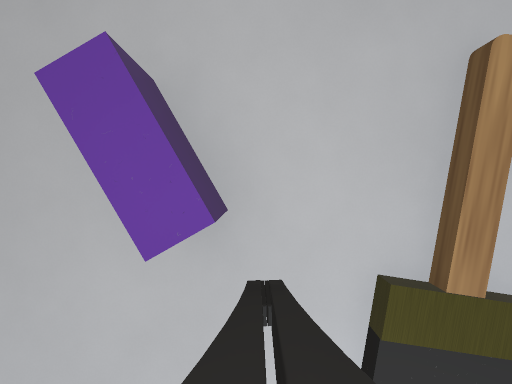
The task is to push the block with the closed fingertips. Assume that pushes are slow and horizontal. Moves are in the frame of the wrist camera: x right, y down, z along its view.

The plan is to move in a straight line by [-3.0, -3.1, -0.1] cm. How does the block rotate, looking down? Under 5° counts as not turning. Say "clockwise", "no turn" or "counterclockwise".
no turn
